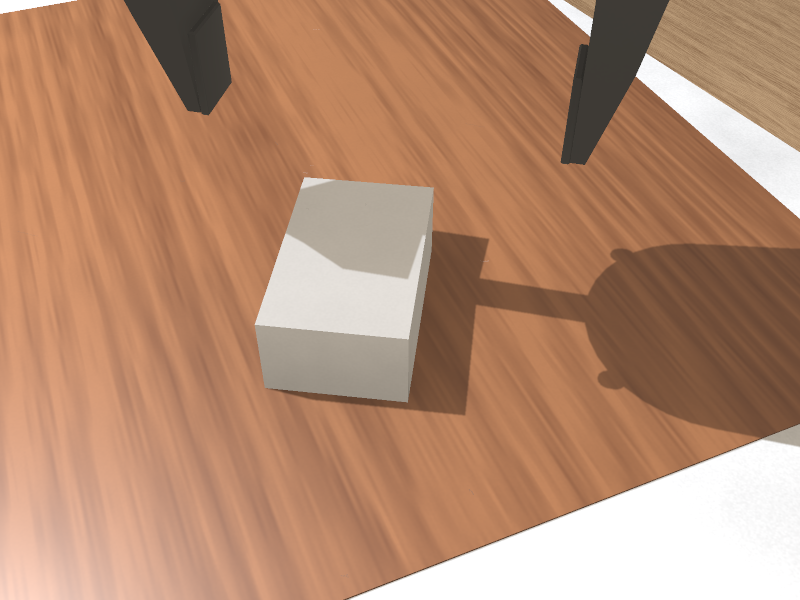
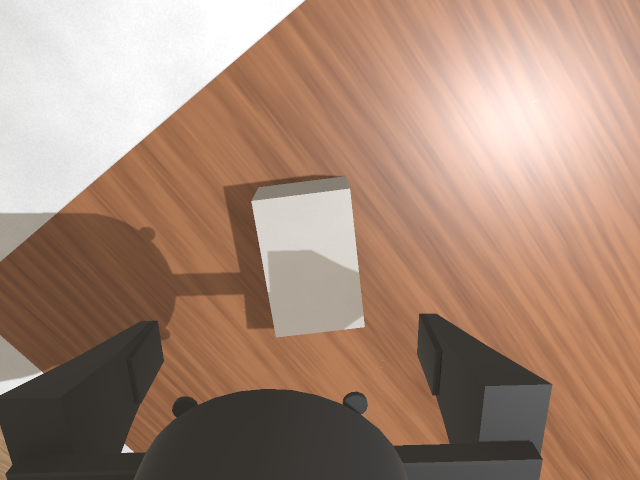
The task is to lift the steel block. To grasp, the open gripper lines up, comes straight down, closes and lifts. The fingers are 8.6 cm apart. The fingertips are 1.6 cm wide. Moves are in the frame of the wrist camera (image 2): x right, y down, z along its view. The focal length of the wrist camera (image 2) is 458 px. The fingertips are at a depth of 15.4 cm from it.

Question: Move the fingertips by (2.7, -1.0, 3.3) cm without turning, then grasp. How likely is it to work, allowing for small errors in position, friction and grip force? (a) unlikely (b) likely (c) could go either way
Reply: c

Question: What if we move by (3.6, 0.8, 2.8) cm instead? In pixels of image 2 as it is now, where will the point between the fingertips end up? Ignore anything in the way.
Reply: (385, 342)

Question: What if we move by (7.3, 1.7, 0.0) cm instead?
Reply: (506, 387)

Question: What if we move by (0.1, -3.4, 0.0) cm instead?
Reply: (291, 235)

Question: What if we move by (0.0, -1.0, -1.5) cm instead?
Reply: (286, 315)

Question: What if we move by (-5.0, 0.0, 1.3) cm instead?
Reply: (154, 329)

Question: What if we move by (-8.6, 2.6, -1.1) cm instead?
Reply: (12, 427)

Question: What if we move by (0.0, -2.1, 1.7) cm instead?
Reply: (292, 270)
